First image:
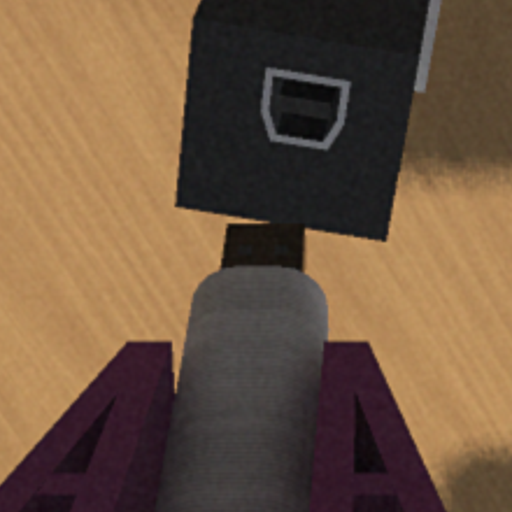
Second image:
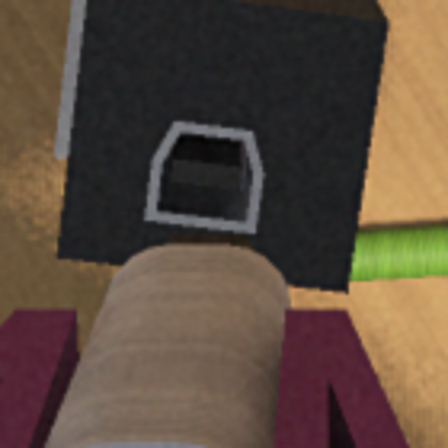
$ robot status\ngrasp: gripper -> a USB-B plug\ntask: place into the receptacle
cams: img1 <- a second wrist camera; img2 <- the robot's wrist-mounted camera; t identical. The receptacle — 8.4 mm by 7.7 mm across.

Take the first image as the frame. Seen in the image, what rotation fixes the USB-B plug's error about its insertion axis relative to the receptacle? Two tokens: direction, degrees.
clockwise 8.4
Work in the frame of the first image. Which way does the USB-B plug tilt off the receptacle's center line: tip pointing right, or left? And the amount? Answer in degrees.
left, 4.3 deg
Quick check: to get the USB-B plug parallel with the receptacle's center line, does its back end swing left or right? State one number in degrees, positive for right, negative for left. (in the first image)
-4.3
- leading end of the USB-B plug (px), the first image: (267, 252)
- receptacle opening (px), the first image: (303, 110)
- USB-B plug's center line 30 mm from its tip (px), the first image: (248, 427)
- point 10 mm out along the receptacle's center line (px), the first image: (294, 146)
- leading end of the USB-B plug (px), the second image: (210, 280)
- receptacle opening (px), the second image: (206, 176)
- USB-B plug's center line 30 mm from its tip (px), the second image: (181, 403)
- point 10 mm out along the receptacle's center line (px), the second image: (208, 202)
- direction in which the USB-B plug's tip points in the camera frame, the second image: [0.00, -0.25, 0.97]
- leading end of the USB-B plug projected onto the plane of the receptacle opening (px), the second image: (206, 176)
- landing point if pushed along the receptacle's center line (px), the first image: (304, 110)
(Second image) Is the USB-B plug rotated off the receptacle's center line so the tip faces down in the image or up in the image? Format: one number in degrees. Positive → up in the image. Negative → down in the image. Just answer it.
-0.8
